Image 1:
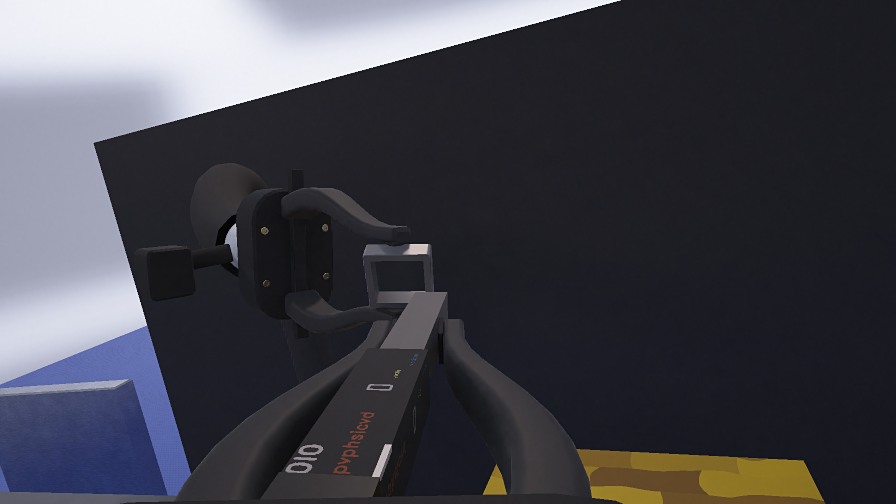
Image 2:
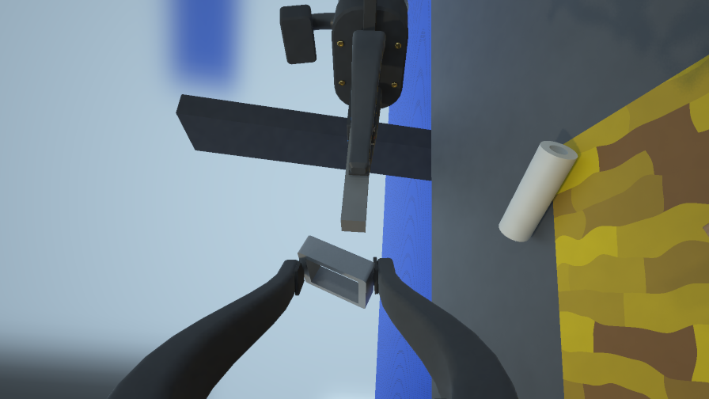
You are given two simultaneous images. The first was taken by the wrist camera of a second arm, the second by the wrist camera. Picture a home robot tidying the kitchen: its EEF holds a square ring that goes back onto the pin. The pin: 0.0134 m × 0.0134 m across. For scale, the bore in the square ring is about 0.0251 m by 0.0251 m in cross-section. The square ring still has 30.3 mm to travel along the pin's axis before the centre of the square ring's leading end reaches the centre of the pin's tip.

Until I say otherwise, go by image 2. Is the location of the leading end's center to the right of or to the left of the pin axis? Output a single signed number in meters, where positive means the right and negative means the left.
-0.004

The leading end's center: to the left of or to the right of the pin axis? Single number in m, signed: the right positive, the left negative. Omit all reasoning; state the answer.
-0.004

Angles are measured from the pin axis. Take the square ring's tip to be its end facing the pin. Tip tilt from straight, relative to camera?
3° away from the camera.

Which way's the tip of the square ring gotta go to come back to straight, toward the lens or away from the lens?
Toward

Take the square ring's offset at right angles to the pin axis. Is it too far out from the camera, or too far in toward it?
Too far in toward the camera, 20 mm.

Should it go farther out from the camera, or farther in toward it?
Farther out from the camera, 20 mm.

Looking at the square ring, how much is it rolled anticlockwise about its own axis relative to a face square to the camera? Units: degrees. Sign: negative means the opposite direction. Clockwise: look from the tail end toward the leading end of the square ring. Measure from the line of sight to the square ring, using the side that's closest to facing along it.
14

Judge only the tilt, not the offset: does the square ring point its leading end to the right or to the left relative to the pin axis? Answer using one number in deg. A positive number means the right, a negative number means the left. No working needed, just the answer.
22

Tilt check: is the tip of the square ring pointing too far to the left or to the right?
right

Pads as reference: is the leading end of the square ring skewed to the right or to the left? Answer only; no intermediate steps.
Right
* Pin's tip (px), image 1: (431, 307)
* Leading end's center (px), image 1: (398, 282)
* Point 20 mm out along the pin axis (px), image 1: (438, 293)
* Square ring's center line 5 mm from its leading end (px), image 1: (400, 276)
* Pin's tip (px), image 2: (353, 226)
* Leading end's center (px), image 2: (342, 264)
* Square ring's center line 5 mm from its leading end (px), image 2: (337, 273)
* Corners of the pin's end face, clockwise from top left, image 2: (340, 219), (365, 221), (365, 232), (341, 231)
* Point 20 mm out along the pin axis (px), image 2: (350, 260)
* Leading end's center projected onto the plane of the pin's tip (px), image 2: (347, 207)
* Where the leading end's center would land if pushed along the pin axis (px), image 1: (383, 301)

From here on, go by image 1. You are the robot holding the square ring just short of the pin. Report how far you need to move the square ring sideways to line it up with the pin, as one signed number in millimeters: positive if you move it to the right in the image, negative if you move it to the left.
+21 mm

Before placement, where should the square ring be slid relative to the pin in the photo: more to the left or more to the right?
It should be slid more to the right.
